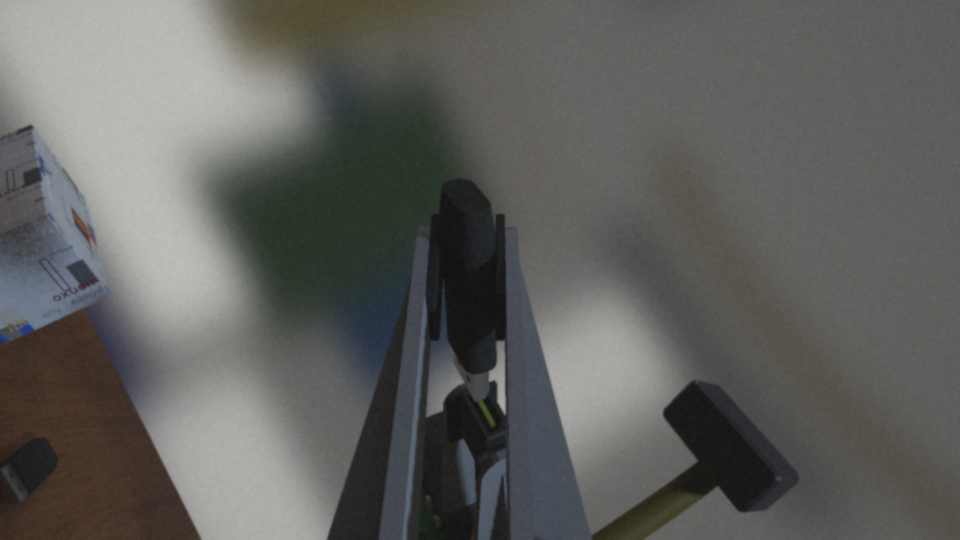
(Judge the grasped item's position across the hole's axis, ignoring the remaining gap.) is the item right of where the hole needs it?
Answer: no

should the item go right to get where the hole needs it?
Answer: yes

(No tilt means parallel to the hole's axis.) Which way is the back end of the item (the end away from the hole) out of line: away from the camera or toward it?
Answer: Away from the camera

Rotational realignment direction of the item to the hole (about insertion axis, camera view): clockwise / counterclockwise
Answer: counterclockwise

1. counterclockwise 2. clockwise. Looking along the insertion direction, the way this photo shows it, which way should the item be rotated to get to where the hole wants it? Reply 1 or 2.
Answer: 1

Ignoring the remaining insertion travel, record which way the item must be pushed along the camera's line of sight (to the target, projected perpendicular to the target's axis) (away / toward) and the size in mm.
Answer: Away, 7 mm
